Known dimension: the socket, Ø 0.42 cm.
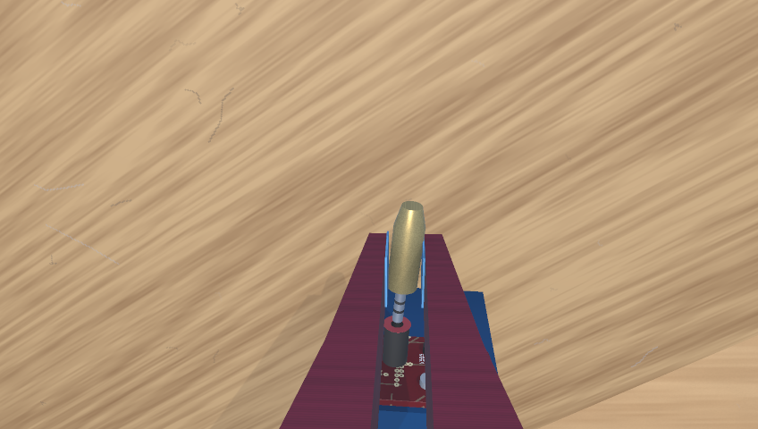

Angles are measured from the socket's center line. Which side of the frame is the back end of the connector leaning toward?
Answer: Right
